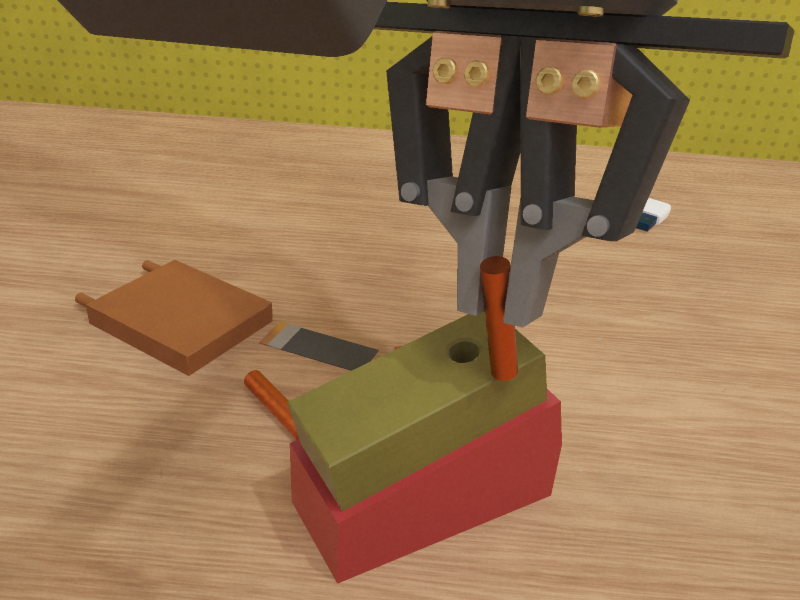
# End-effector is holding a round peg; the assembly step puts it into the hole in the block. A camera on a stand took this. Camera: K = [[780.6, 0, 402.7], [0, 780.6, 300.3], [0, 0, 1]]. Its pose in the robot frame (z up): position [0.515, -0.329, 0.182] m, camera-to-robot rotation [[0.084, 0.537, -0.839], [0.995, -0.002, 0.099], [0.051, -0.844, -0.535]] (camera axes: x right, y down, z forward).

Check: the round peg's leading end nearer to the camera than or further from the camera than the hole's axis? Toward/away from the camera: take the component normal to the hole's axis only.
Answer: Nearer
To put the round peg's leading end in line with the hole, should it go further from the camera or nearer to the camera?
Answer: Further
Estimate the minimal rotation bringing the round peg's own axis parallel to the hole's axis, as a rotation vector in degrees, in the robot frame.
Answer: [0, -1, 0]
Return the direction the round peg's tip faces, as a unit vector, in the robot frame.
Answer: [-0.10, 0.20, -0.97]
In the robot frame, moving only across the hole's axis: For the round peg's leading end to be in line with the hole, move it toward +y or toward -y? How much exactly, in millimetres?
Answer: 9.2 mm -y
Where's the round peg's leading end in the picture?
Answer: (504, 371)
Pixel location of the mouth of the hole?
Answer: (463, 350)
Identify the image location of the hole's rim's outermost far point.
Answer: (462, 339)
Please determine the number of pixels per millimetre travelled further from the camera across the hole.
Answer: 2.4
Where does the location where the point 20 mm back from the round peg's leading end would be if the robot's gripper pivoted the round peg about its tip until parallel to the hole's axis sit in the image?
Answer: (499, 314)
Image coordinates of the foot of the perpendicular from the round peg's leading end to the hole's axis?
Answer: (463, 345)
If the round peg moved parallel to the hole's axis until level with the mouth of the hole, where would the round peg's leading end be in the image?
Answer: (504, 376)
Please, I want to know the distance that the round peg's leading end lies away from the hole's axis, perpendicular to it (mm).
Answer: 15.9
